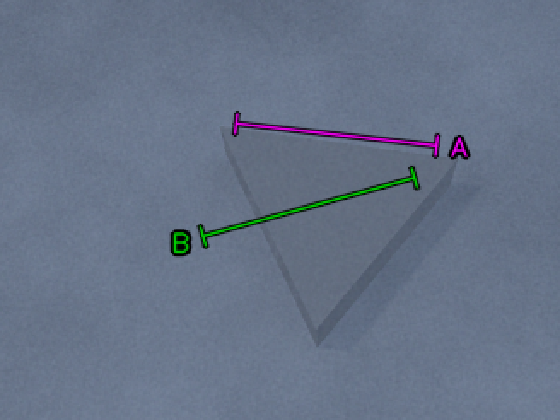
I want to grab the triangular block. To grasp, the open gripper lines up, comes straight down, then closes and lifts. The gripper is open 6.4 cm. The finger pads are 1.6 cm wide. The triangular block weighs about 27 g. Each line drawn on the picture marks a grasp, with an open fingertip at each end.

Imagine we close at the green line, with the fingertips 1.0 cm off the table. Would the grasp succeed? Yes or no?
No
